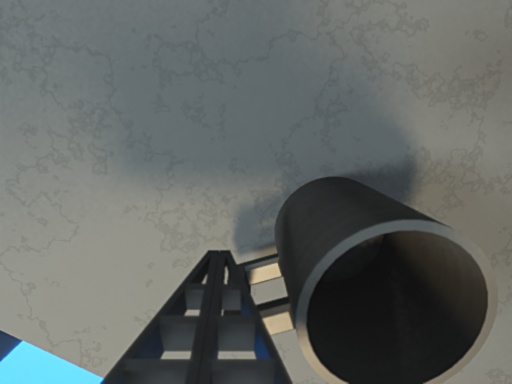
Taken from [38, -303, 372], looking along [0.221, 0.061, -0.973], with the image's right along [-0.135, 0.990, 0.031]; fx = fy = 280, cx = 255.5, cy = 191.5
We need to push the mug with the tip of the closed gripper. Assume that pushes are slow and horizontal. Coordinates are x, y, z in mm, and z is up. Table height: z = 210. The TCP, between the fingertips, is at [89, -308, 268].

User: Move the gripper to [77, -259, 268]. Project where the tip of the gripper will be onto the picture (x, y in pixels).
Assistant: [345, 241]

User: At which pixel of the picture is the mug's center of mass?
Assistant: [338, 260]

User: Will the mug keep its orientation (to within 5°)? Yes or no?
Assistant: No
